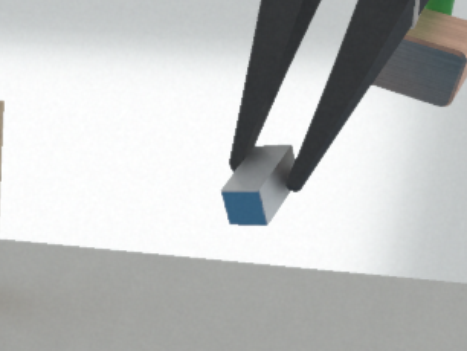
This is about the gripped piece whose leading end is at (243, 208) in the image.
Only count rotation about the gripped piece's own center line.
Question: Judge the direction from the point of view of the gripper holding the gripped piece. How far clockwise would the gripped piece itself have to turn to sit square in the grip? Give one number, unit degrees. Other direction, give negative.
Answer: -22
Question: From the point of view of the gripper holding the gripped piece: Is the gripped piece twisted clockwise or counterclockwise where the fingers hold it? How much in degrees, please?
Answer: clockwise, 22 degrees
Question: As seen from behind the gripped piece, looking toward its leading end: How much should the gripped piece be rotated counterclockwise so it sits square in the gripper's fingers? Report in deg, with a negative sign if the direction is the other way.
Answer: 22
